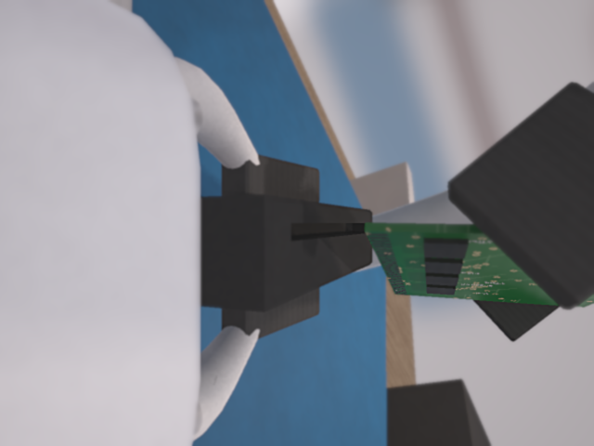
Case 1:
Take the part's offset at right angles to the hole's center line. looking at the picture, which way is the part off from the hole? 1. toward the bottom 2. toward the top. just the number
1
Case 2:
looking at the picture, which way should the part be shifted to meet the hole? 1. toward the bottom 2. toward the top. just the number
2
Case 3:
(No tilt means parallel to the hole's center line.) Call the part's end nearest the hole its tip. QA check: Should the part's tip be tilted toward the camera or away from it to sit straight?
The tip should be tilted 4° away from the camera.
